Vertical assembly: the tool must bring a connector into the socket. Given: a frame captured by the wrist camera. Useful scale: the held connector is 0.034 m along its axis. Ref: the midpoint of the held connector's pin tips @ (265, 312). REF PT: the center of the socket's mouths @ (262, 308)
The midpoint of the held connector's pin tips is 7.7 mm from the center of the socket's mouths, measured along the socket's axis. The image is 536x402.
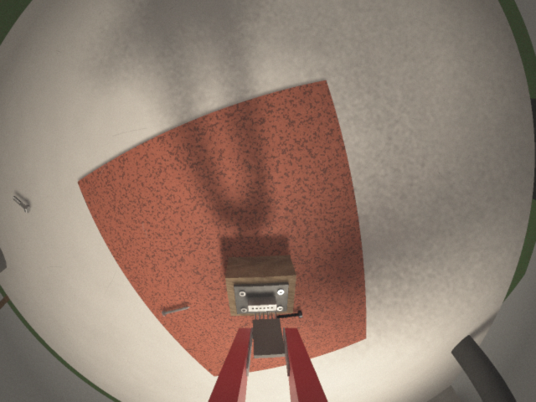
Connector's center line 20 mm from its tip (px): (267, 336)
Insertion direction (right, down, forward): [-0.08, -0.30, 0.95]
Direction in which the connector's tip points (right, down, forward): [-0.07, -0.28, 0.96]
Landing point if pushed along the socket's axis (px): (264, 304)
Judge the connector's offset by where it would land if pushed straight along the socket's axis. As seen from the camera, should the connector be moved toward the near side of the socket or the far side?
far
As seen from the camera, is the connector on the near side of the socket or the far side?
near
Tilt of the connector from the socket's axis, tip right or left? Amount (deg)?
0.4 deg right
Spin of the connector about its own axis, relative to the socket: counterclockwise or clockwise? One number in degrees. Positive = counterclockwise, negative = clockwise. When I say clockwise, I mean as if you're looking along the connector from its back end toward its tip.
-0.2
